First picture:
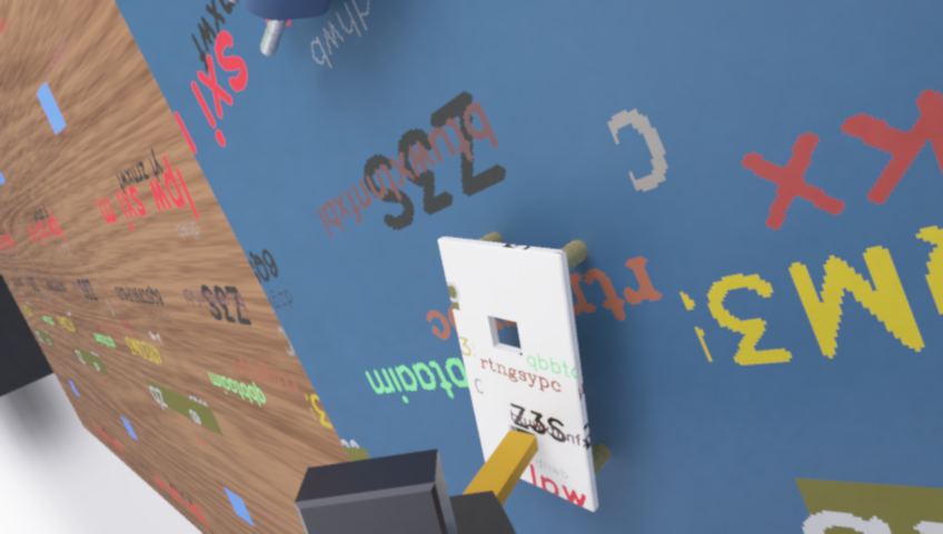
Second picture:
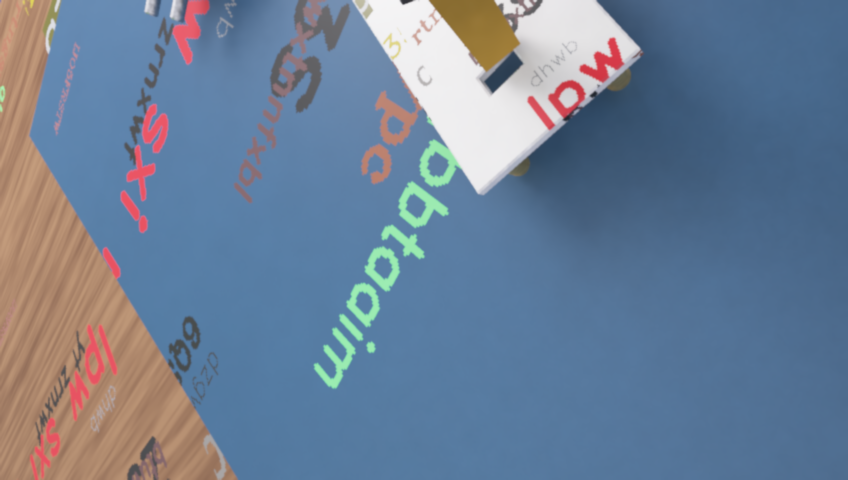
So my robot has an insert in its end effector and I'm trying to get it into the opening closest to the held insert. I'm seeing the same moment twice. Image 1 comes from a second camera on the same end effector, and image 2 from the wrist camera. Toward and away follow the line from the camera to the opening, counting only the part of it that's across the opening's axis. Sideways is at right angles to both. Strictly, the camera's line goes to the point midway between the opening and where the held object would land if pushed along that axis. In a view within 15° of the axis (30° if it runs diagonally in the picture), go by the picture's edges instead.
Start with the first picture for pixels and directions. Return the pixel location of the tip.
(524, 438)
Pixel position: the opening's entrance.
(523, 437)
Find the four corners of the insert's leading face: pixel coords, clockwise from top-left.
(510, 428), (537, 434), (539, 448), (512, 441)
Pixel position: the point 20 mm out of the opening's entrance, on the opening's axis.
(473, 485)
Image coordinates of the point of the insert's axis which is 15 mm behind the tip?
(497, 478)
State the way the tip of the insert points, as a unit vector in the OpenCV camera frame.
[0.50, -0.39, 0.77]
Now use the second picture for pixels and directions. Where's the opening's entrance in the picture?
(499, 70)
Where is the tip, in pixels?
(497, 51)
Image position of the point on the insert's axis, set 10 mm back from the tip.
(478, 23)
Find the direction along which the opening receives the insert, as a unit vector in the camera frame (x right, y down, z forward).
[0.59, 0.02, 0.81]
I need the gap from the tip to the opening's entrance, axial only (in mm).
2 mm
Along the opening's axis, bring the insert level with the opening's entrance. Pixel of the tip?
(502, 54)
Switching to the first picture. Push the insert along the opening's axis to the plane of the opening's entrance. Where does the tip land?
(528, 434)
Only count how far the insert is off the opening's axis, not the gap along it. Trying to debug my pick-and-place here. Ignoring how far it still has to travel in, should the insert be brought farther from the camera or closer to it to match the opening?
Farther
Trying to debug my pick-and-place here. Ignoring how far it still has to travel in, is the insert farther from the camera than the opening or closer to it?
Closer
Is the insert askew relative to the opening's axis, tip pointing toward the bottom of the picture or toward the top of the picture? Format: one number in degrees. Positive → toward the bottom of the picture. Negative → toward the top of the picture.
-8
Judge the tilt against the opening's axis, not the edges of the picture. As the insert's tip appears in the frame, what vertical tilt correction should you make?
Tip tilted down
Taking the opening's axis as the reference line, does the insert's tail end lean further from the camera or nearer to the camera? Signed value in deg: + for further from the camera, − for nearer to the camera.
-7
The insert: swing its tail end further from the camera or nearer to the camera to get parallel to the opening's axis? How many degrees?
further, 7°
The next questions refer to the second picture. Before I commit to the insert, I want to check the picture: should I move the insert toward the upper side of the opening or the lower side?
Move it toward the lower side in the picture.
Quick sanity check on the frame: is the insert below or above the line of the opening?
Above
